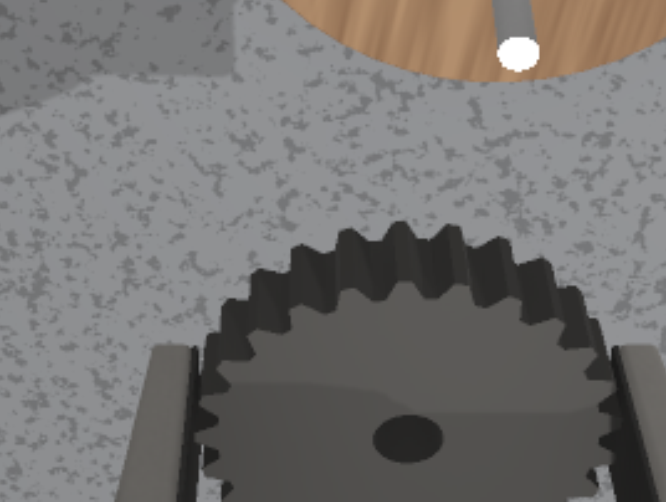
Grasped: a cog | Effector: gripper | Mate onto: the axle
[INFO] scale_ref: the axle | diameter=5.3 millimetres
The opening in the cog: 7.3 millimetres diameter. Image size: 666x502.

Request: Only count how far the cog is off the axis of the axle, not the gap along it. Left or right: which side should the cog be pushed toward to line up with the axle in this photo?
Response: right
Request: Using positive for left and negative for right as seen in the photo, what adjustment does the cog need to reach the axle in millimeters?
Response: -16.4 mm
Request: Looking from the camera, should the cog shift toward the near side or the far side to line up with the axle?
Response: Near side
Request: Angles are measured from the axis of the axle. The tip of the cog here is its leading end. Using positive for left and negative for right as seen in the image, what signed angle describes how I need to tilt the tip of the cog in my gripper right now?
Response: -3°
